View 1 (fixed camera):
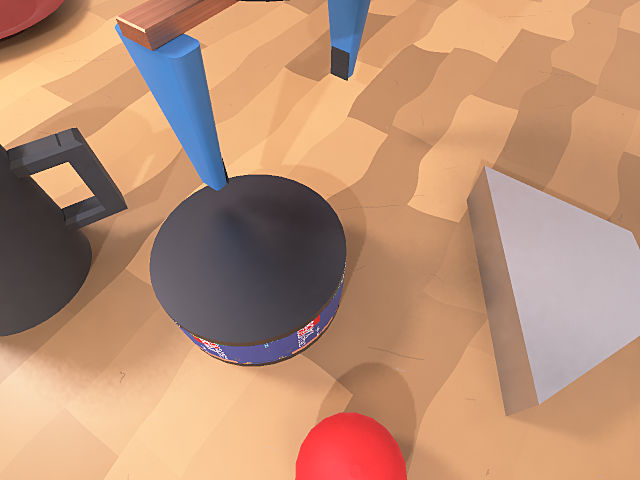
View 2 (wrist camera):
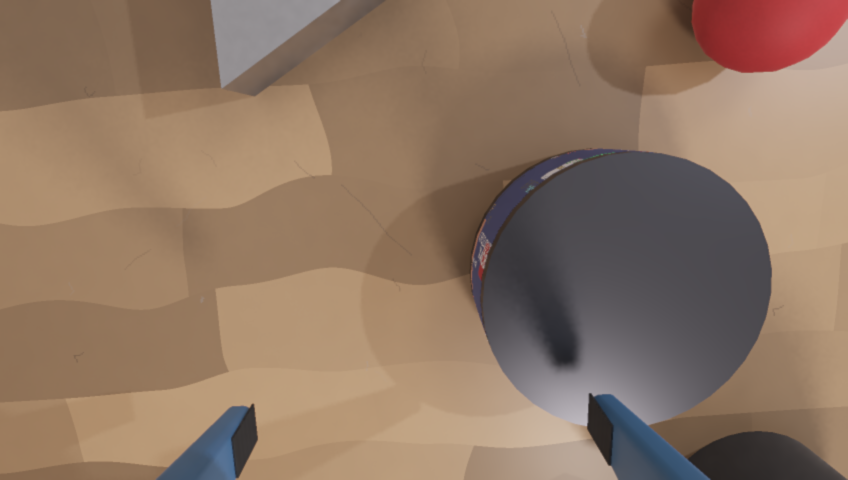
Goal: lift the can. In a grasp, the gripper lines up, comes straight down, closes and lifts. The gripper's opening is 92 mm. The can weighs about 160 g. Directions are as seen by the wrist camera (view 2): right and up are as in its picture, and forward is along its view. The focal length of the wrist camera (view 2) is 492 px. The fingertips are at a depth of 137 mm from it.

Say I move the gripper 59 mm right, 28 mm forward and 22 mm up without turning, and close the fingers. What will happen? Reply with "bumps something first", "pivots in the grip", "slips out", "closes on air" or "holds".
holds

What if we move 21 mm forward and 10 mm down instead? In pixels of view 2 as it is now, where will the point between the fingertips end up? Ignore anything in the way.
(421, 424)

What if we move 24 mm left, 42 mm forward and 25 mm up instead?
(357, 304)

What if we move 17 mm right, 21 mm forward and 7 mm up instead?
(475, 370)

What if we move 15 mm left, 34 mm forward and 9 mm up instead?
(381, 356)

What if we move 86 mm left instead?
(111, 416)

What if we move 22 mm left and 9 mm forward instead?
(348, 405)
